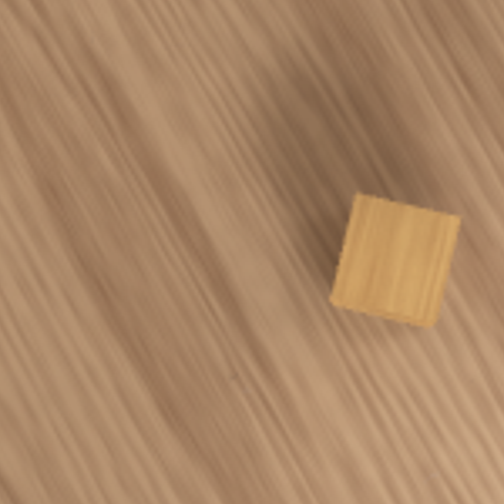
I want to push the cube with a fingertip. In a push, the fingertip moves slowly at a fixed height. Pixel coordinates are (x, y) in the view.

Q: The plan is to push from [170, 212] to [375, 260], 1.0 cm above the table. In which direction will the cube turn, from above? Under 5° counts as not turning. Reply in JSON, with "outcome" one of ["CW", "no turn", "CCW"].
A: {"outcome": "no turn"}
